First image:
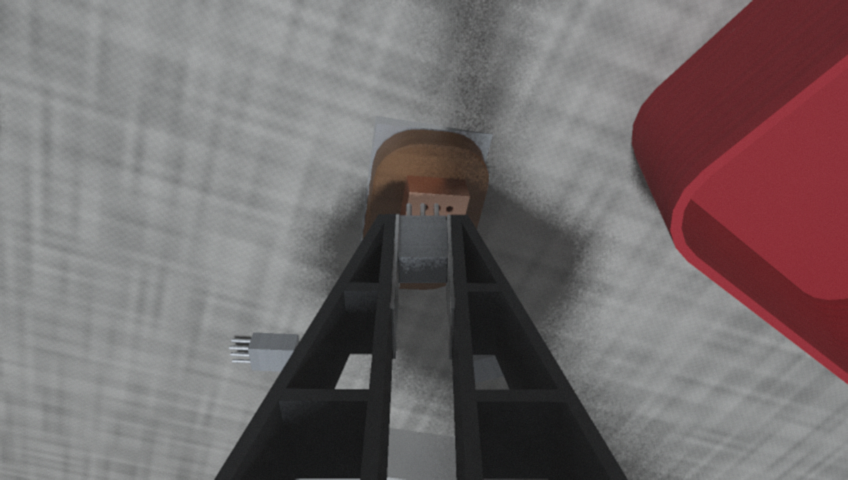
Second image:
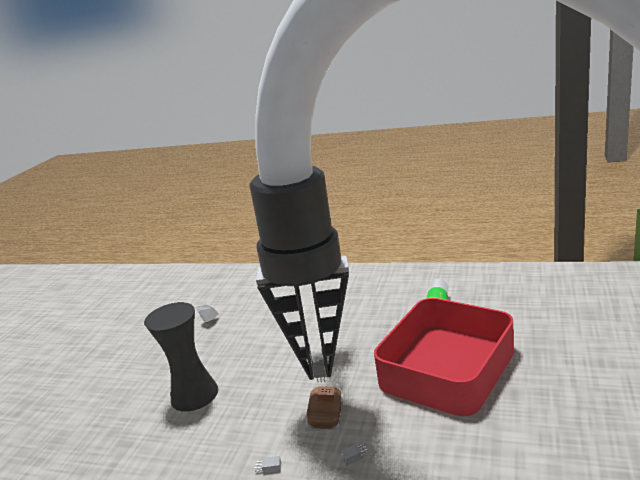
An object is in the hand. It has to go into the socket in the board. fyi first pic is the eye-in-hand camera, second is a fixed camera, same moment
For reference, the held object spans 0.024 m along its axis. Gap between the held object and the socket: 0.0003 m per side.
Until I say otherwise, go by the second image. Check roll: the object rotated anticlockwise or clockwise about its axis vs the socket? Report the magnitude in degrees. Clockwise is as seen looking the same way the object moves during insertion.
anticlockwise, 9 degrees
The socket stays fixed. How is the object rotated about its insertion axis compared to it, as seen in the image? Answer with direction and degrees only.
counterclockwise 9 degrees
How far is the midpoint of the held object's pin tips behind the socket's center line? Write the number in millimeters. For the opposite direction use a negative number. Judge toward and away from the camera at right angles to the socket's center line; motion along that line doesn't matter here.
6.5
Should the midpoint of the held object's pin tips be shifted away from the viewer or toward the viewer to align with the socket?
toward
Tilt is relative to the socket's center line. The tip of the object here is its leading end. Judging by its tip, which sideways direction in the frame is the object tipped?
Right
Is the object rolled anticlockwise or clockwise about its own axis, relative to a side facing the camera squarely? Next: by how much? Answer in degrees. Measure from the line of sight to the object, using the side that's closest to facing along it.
Unclear from this view: somewhere between 31 degrees clockwise and 12 degrees anticlockwise. A closer look or another angle would help.
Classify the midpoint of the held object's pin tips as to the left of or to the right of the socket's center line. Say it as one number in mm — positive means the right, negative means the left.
-4.7
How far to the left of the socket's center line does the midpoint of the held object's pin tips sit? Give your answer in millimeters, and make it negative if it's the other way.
4.7
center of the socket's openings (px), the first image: (435, 213)
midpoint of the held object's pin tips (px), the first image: (422, 210)
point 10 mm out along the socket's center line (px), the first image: (440, 236)
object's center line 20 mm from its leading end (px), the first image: (423, 260)
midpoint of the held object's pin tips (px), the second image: (321, 380)
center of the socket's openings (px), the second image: (326, 390)
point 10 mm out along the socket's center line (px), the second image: (325, 382)
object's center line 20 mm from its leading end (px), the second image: (318, 365)
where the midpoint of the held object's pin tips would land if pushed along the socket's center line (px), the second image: (321, 386)
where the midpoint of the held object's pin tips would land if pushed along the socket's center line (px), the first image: (419, 194)
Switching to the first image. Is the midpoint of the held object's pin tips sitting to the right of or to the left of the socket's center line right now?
left
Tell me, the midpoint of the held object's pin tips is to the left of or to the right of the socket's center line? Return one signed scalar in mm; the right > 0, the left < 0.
-3.3
